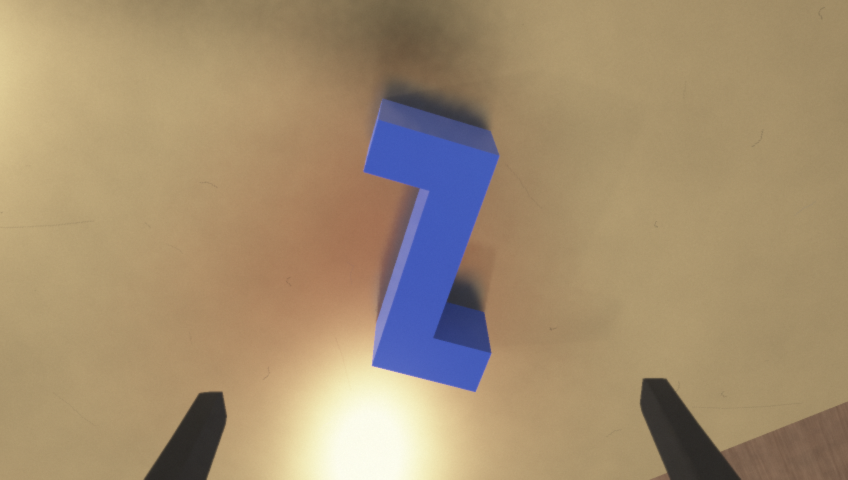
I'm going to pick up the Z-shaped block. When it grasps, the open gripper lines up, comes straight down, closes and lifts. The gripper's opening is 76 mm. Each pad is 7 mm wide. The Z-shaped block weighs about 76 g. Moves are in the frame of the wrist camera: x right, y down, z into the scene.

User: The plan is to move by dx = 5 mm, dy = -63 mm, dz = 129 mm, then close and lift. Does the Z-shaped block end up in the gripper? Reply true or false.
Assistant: true

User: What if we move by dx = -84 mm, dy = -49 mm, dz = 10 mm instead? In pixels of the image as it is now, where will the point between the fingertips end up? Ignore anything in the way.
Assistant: (5, 135)
